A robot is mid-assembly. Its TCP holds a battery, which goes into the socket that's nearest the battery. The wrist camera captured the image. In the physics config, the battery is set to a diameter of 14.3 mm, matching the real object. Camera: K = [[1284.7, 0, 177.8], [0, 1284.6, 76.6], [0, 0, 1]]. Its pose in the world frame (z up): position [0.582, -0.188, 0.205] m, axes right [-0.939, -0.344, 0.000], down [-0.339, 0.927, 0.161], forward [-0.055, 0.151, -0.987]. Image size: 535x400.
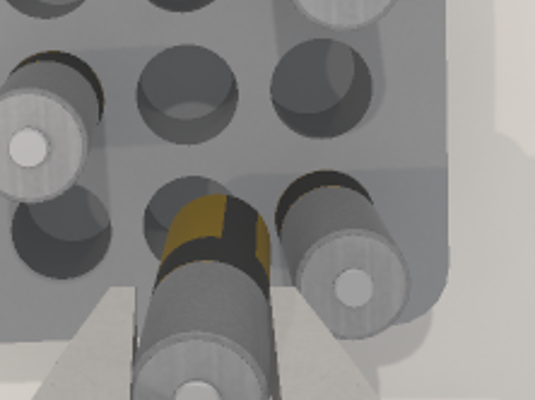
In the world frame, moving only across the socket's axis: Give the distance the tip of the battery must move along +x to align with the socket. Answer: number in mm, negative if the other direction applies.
3.0

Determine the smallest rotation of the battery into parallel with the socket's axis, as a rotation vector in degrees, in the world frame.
[3, -3, 0]

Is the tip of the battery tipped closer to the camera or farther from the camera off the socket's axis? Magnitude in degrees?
1.3 degrees closer

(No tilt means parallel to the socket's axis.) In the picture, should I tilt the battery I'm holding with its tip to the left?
Yes

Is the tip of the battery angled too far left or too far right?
Too far right

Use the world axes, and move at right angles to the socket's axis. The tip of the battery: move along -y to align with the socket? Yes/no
no

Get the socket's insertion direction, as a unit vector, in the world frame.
[0.00, 0.00, -1.00]

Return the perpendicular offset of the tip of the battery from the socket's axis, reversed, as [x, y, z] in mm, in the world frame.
[3.0, 1.6, 0.0]
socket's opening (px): (193, 224)
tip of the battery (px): (218, 243)
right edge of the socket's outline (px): (243, 221)
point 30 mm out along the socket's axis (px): (196, 291)
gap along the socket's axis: 10.8 mm
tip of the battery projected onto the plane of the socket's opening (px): (216, 222)
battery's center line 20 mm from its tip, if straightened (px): (223, 290)
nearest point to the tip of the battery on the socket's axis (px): (194, 246)
